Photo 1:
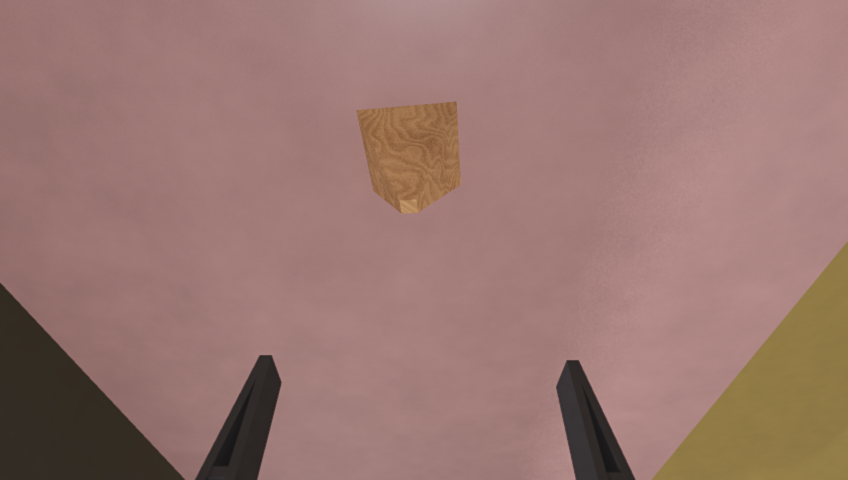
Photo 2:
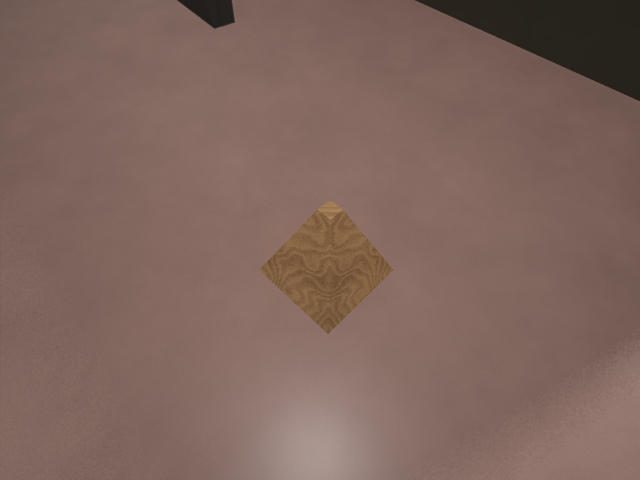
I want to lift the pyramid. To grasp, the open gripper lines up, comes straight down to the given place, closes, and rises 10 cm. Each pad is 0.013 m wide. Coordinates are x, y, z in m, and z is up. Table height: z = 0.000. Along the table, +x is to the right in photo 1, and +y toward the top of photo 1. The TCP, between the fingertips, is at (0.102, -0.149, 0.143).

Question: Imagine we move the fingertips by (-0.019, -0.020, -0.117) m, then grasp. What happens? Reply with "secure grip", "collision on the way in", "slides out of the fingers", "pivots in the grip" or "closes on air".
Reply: secure grip

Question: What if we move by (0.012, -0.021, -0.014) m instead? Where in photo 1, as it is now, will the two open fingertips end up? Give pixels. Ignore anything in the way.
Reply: (339, 367) and (576, 370)

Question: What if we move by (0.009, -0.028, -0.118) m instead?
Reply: (365, 189) and (518, 192)

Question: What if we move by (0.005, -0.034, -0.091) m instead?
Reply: (351, 236) and (515, 238)

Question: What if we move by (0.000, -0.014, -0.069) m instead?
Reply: (326, 236) and (517, 240)

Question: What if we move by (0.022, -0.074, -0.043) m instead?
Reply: (385, 375) and (557, 378)

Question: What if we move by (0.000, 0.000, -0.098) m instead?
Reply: (332, 165) and (512, 168)

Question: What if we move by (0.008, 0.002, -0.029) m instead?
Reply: (324, 282) and (569, 286)
